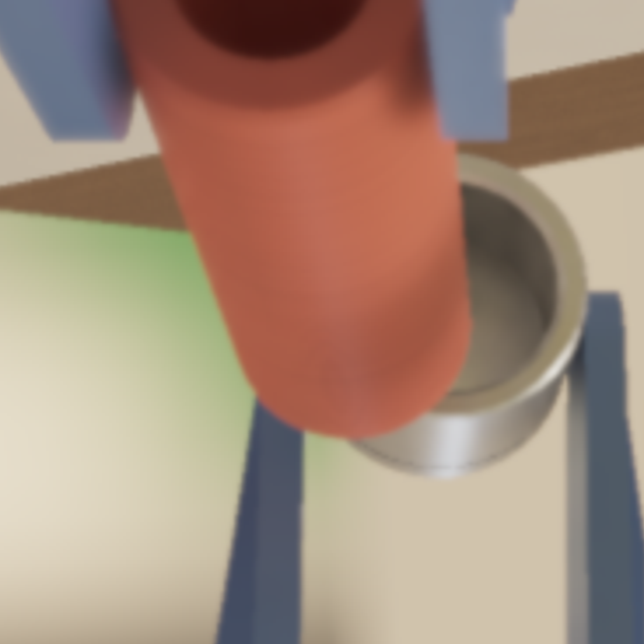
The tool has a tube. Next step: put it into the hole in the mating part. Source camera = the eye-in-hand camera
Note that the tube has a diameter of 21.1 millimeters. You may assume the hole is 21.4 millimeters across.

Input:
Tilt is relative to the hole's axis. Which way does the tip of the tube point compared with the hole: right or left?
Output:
Right

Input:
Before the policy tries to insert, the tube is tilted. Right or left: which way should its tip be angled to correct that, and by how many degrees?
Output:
Left, 5 degrees

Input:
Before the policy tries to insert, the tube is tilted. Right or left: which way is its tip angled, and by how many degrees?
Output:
Right, 5 degrees

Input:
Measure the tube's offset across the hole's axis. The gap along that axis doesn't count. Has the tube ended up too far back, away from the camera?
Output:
No

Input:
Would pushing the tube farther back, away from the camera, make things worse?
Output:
No

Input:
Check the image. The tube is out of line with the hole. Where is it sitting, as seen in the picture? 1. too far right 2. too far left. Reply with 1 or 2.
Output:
2
